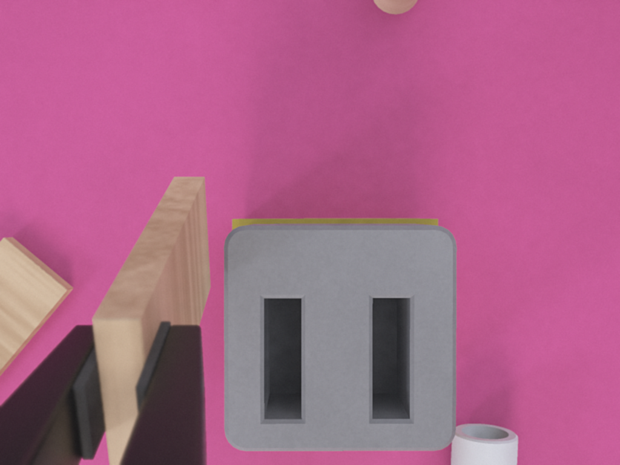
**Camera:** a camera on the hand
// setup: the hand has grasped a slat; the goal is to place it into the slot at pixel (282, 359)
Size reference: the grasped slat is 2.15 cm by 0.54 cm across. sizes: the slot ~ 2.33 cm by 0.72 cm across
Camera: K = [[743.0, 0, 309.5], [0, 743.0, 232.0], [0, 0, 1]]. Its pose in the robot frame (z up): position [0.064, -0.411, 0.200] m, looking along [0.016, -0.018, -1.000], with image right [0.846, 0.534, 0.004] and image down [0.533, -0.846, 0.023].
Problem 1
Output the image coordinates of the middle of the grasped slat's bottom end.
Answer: (193, 232)

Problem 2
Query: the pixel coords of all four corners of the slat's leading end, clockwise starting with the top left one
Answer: (174, 176), (204, 176), (210, 286), (182, 286)

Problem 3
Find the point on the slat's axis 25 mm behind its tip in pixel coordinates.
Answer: (168, 292)

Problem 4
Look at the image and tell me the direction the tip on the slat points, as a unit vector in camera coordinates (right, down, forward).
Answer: [0.00, -0.36, 0.93]

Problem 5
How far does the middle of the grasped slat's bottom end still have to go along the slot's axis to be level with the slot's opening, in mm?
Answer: Can't tell exactly when looking along the axis: probably 0 to 13 mm. A look from the side would help.

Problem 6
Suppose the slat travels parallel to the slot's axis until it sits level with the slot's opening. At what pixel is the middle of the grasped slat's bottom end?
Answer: (197, 232)

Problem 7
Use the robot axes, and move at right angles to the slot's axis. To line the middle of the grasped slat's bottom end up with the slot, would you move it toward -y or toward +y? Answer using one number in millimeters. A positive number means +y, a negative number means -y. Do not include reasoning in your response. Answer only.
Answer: -11.9

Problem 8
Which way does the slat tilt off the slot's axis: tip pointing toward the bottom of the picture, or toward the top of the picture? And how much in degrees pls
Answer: 20 deg up

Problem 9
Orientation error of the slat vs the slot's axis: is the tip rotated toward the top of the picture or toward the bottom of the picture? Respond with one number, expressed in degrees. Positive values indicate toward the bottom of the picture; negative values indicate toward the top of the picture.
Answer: -20

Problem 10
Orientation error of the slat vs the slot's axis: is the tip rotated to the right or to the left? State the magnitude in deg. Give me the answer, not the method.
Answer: 0 deg

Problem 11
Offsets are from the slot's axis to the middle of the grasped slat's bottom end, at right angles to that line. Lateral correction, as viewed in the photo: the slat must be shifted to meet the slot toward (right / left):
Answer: Right

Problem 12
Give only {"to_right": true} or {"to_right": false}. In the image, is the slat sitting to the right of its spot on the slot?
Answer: {"to_right": false}

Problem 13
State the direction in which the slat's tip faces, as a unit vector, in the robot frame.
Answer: [-0.18, 0.29, -0.94]

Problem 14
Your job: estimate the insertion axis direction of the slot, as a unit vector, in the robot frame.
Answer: [0.00, 0.00, -1.00]

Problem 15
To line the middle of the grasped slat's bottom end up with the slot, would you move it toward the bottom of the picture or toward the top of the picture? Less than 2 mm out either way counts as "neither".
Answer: Down

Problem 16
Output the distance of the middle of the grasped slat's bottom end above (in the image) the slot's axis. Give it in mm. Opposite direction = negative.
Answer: 24.3
